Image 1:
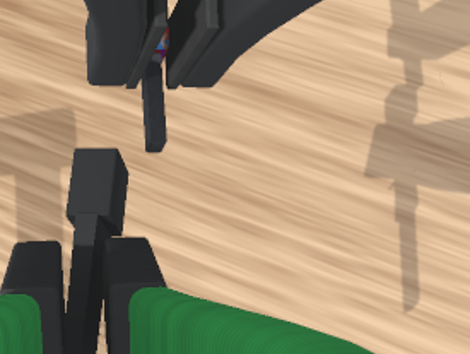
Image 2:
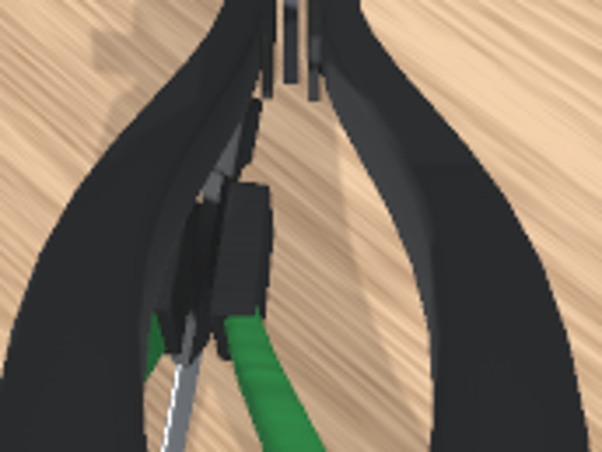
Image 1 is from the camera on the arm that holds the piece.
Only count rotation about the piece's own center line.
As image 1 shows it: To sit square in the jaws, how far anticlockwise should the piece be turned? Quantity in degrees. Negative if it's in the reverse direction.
-14
